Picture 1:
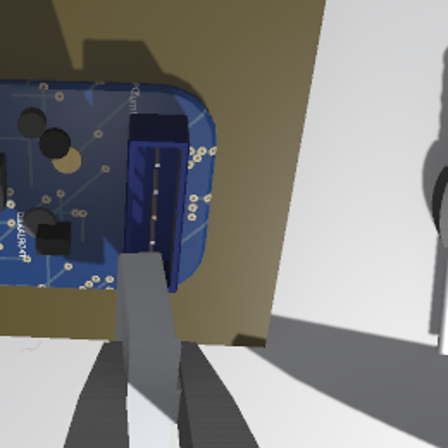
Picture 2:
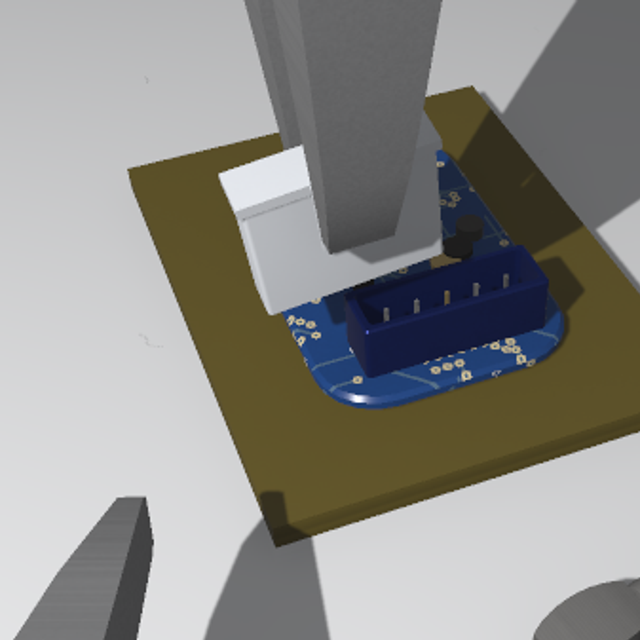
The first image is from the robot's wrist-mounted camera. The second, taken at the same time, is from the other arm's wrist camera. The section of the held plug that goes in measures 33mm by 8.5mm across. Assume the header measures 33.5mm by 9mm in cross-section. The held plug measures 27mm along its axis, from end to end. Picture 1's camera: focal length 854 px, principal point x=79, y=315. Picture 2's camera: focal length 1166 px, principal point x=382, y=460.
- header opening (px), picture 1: x=153, y=221
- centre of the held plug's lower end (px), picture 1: x=135, y=311
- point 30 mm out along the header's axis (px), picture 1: x=153, y=311
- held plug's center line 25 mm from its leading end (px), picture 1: x=149, y=403
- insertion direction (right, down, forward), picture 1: [0.07, -0.61, 0.79]
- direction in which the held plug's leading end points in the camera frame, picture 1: [-0.05, -0.70, 0.71]
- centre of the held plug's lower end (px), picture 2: x=349, y=268
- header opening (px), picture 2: x=446, y=286
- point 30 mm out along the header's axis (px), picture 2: x=448, y=146
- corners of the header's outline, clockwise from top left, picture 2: x=352, y=294, x=519, y=248, x=540, y=277, x=370, y=325
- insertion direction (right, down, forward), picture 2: [0.03, 0.65, 0.76]
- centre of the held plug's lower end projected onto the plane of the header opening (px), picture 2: x=351, y=301
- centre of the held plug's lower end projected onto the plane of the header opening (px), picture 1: x=136, y=290

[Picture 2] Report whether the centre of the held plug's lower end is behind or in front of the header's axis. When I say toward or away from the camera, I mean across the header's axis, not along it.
in front

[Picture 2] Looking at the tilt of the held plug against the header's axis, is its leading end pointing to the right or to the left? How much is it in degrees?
right, 4°

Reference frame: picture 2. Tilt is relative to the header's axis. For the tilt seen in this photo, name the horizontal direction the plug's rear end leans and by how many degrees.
Left, 4°

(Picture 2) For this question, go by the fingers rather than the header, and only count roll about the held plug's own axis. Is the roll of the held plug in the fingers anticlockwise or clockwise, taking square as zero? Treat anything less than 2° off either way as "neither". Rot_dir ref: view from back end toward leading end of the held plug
neither

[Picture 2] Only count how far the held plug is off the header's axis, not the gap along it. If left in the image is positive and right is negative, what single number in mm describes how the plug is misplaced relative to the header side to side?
+17.4 mm

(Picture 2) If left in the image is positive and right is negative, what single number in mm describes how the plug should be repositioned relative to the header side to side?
-17.4 mm

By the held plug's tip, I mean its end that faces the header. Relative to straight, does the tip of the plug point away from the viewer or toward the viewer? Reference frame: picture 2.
away
